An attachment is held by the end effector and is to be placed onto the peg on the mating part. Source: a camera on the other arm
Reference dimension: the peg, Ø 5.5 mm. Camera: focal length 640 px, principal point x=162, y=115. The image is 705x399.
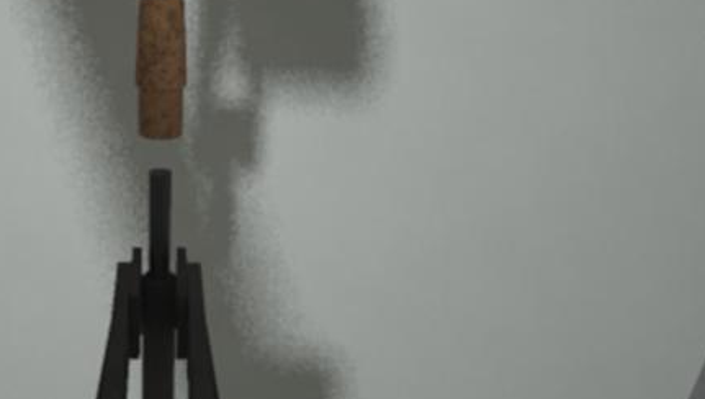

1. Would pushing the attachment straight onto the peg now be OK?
Yes. It's lined up and straight, so guide it straight on.
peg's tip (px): x=160, y=172
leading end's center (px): x=160, y=134
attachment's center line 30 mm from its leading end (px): x=161, y=2
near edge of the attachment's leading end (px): x=160, y=140
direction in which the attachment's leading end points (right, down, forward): [-0.01, 0.97, 0.24]
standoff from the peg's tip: 9.1 mm
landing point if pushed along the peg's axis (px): x=160, y=172
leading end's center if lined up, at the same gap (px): x=160, y=134
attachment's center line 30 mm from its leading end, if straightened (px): x=161, y=2
